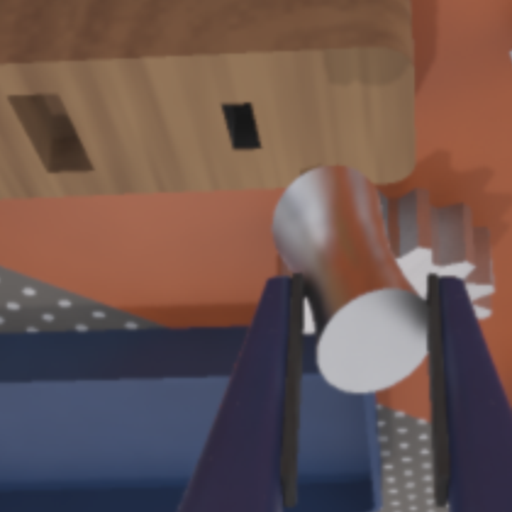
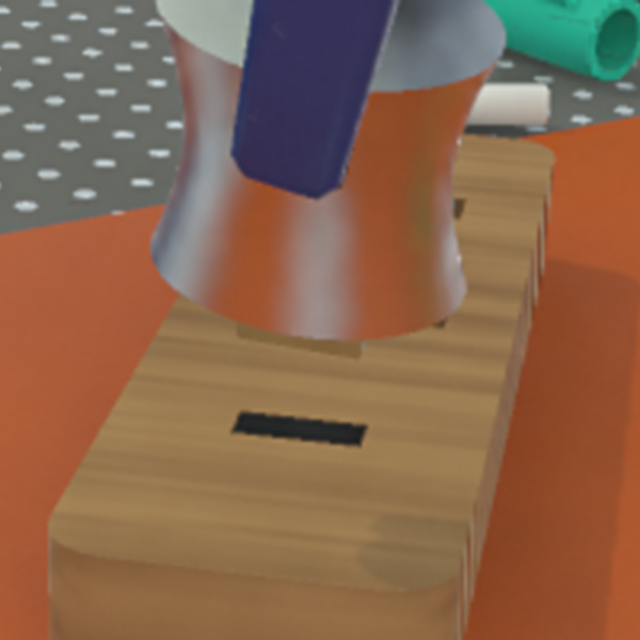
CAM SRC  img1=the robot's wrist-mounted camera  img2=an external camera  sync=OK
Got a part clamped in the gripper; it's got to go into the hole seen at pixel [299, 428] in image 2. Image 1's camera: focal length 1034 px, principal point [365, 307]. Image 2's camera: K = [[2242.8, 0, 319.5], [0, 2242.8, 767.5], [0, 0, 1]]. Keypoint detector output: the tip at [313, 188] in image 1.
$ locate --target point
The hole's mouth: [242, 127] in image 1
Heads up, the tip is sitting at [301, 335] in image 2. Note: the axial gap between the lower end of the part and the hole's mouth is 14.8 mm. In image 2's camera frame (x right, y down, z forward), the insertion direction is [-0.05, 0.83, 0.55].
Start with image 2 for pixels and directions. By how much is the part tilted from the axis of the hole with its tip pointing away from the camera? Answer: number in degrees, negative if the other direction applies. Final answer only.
+19
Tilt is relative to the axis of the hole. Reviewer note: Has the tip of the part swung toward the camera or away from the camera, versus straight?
The tip has swung 19° away from the camera.
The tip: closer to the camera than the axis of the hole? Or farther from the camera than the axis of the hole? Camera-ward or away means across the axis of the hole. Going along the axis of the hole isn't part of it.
Closer
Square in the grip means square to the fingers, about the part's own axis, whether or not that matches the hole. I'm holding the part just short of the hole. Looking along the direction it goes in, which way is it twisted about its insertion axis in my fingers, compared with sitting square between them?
Counterclockwise
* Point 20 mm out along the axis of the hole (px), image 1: [236, 223]
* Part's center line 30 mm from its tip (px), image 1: [372, 332]
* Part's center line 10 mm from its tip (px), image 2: [309, 245]
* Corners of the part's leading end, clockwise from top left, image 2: [247, 312], [363, 333], [357, 359], [239, 338]
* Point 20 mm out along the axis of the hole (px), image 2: [309, 227]
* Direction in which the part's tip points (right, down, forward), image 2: [-0.07, 0.61, 0.79]
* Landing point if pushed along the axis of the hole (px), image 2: [294, 488]
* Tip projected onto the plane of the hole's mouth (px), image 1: [314, 117]
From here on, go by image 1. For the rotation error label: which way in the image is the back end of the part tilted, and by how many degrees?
Right, 17°
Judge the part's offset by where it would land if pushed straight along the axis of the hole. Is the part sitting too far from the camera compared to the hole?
No
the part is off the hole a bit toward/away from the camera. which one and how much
toward, 4 mm
